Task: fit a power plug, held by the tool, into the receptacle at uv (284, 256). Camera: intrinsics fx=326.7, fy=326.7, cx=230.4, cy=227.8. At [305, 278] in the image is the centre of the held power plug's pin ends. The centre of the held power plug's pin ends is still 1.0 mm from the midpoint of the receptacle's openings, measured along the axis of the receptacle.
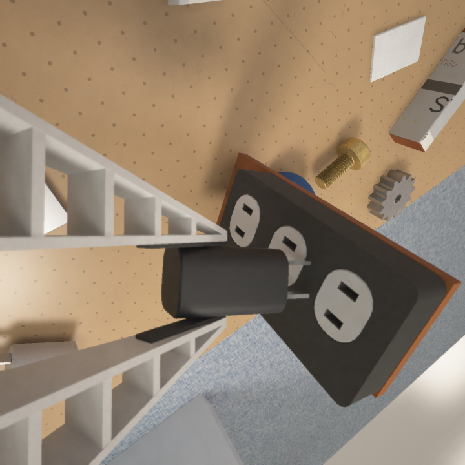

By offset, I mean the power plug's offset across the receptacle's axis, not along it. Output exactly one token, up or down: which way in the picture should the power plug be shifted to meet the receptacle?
up
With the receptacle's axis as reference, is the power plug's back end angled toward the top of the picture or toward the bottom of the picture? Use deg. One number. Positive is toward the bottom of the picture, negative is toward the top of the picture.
-4.4
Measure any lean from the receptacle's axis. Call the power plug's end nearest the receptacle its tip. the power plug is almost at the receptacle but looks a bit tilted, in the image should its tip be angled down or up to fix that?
its tip should be angled up.
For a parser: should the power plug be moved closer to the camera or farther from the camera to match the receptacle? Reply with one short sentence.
It should be moved farther from the camera.
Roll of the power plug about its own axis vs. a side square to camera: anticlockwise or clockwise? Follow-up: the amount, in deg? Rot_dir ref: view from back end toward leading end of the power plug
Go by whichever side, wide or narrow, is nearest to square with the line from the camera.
7.7 degrees clockwise
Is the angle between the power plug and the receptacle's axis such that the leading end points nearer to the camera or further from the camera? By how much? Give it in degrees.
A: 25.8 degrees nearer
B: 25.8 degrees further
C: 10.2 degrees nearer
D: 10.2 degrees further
C
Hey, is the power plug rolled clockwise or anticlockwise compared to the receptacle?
Anticlockwise
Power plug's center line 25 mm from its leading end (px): [250, 278]
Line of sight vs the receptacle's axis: 44.9 degrees
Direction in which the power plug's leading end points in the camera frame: [0.90, 0.06, 0.42]
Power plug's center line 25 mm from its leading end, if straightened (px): [257, 284]
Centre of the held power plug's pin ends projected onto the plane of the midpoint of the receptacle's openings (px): [307, 278]
